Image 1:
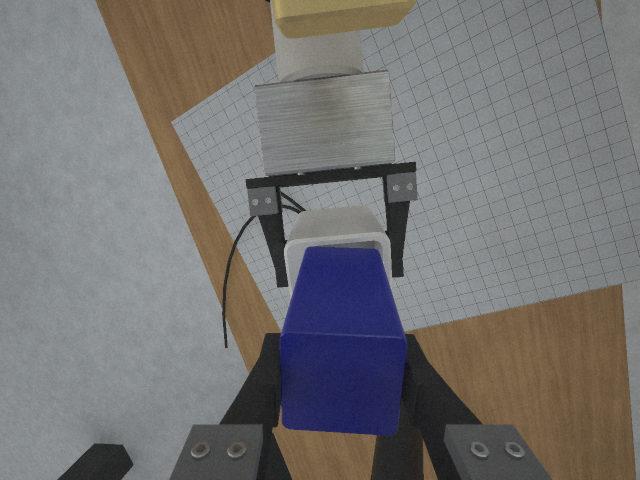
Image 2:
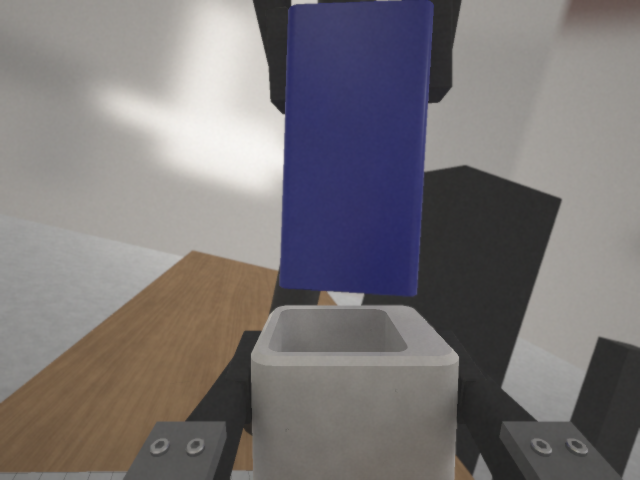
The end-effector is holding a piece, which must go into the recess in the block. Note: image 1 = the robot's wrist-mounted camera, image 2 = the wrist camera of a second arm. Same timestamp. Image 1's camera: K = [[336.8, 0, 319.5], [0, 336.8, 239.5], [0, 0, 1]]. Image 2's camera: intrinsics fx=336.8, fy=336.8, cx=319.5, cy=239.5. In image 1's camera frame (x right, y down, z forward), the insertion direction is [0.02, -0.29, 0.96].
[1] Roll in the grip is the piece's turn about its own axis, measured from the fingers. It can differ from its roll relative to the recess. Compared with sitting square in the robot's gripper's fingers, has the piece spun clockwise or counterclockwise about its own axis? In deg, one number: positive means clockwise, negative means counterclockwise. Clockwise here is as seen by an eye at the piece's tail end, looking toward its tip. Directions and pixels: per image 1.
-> -0.1

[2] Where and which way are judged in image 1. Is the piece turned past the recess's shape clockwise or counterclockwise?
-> clockwise

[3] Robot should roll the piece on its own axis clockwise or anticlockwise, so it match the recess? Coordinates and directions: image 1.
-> anticlockwise
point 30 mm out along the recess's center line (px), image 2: (335, 247)
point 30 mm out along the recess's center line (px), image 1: (350, 299)
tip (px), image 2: (348, 280)
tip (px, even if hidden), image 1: (341, 281)
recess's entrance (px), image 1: (347, 277)
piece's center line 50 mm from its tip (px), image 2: (355, 135)
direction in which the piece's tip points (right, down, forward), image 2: [-0.04, 1.00, 0.06]

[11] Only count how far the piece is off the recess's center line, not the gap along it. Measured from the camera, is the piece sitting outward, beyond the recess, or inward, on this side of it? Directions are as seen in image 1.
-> Inward

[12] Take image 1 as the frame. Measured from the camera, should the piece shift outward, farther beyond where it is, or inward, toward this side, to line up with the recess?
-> Outward
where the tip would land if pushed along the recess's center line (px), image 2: (348, 332)
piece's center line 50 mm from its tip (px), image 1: (341, 332)
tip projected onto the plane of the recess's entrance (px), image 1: (340, 268)
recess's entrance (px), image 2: (335, 326)

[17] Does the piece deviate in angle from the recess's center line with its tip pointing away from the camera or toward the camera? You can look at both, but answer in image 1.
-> toward
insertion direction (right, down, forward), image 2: [0.00, 1.00, 0.09]

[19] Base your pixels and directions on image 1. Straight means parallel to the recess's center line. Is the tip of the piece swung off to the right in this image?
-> Yes.

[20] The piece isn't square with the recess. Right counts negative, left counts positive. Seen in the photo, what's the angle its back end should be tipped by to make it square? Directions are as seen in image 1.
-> -2.3°

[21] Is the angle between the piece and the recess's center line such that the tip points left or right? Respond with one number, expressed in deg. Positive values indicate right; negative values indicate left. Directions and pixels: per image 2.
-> -2.1

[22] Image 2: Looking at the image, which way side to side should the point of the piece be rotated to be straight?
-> Right

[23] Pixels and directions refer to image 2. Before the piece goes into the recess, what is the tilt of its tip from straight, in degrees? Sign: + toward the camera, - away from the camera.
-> +1.7°

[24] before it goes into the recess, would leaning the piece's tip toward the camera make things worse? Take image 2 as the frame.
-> yes
